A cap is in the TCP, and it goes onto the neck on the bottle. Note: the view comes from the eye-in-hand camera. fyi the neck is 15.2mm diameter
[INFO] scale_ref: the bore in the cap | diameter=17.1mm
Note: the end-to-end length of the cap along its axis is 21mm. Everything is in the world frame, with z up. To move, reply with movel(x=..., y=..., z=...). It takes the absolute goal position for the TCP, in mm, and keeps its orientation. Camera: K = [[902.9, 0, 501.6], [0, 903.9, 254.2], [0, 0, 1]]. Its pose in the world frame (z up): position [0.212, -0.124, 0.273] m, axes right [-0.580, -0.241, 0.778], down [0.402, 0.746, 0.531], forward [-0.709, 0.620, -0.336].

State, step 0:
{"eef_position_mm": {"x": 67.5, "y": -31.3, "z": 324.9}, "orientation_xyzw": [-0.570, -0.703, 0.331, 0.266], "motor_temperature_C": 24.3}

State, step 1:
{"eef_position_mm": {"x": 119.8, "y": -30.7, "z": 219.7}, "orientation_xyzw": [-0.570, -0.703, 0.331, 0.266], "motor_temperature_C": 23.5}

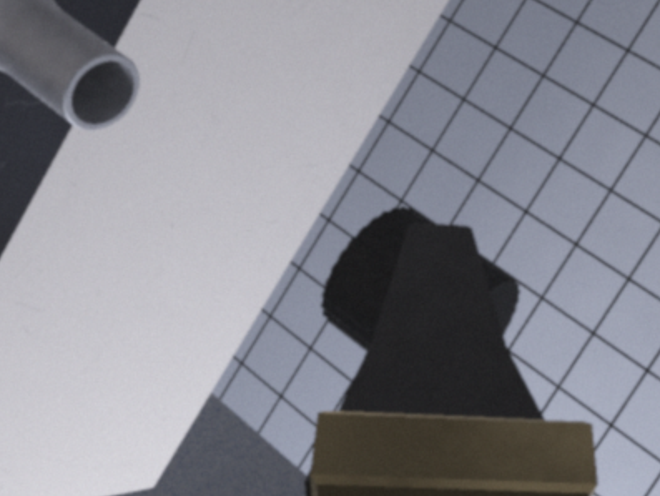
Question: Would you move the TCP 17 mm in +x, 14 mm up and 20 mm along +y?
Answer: movel(x=136.8, y=-10.7, z=233.7)
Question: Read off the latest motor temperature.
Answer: 23.5 C
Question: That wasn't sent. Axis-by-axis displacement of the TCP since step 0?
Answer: {"x": 52.3, "y": 0.6, "z": -105.2}
